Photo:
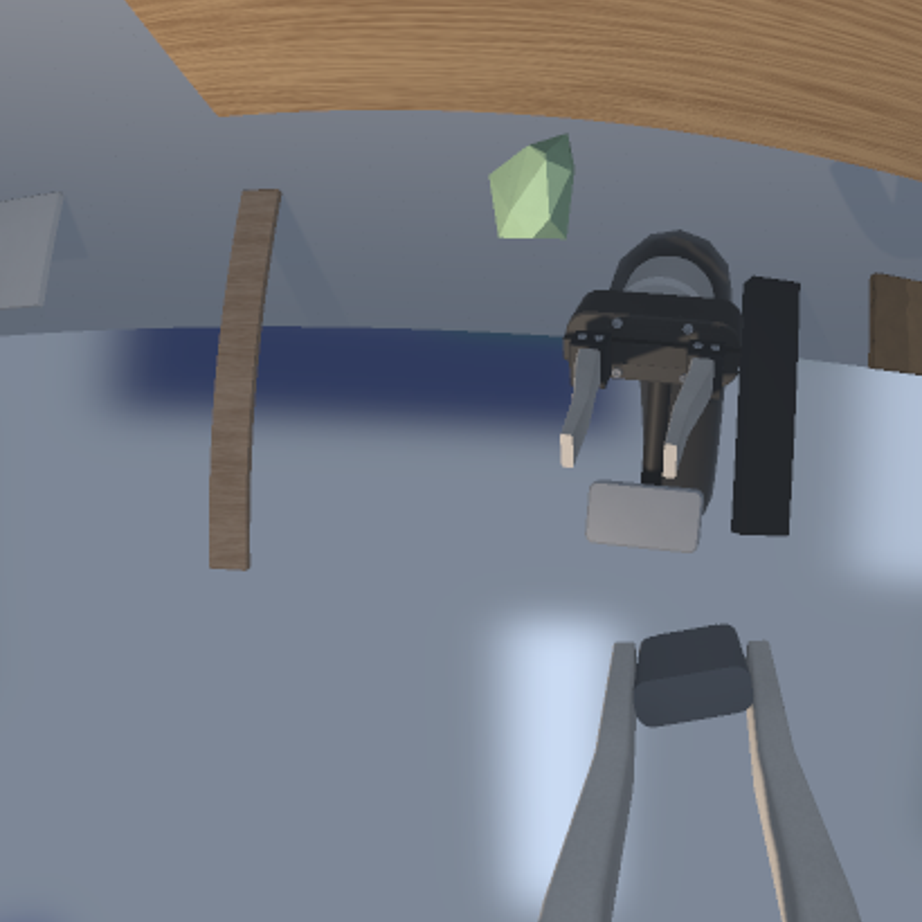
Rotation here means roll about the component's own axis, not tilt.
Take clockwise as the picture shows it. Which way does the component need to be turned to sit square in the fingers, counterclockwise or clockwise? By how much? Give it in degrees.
10.0° clockwise
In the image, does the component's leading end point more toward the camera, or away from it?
Away
